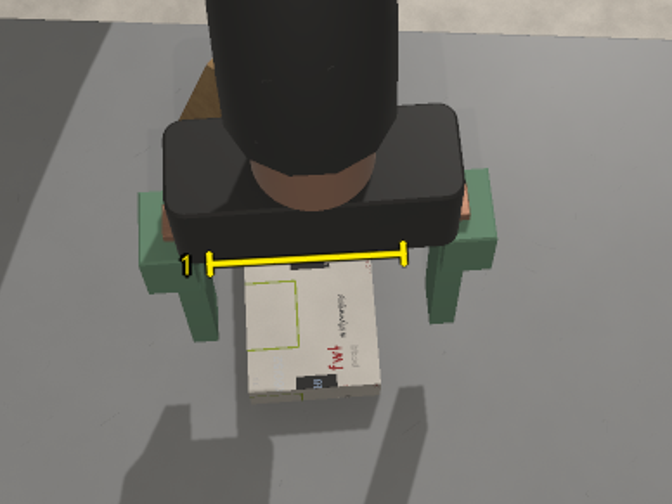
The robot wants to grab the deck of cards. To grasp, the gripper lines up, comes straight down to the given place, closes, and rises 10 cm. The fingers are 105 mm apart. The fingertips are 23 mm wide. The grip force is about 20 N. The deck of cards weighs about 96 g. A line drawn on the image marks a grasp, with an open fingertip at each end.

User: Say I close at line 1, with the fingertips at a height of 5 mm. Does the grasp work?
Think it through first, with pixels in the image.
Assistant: Open fingertips: (209, 264) and (403, 253)
Way in: clear.
The fingers overlap it by 13 mm from their tips.
Width at the pads: 67 mm
Once gripped, the pads press on it head-on.
Weight: about 96 g
Center of mass: (310, 308), 30 mm horizontally from the middle of where it's gripped
The pads can hold that.
Answer: Yes.
